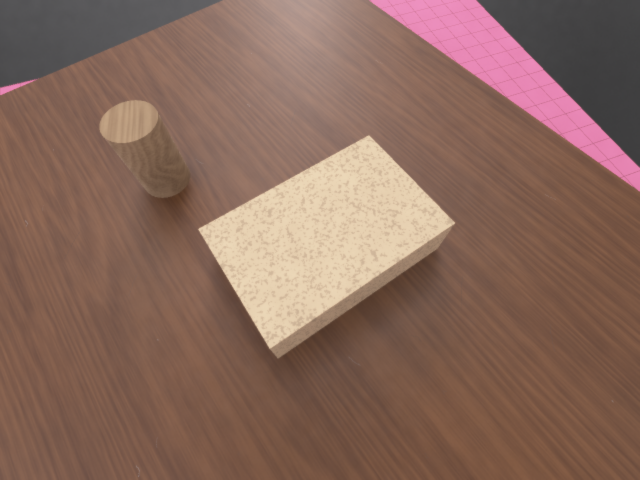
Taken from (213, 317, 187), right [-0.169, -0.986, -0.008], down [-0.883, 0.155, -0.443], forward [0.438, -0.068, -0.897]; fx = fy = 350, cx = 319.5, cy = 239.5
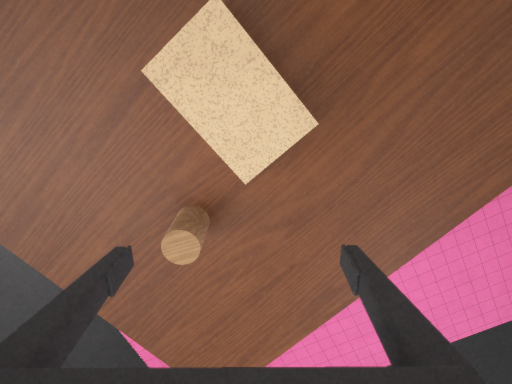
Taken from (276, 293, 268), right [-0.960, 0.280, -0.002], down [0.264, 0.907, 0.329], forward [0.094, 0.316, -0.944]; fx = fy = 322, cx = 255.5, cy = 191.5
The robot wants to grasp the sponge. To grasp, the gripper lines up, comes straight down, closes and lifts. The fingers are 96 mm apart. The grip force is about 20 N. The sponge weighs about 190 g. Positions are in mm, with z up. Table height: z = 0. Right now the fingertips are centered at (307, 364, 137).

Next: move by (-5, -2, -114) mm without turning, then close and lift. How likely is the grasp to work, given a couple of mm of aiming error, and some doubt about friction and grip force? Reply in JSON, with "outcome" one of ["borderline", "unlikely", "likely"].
{"outcome": "unlikely"}

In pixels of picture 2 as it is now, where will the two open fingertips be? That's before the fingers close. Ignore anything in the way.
(189, 177) and (310, 176)

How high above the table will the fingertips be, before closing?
23 mm

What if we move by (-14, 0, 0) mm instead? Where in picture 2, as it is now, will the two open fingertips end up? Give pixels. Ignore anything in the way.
(161, 247) and (370, 246)

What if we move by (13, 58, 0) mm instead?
(153, 354) and (336, 353)

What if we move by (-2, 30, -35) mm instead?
(177, 266) and (338, 265)

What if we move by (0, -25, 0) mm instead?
(109, 206) and (328, 204)

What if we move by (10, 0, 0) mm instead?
(112, 260) and (318, 259)

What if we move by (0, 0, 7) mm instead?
(127, 263) and (344, 261)

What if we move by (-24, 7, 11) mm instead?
(181, 267) and (403, 265)

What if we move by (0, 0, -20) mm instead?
(147, 235) and (330, 234)
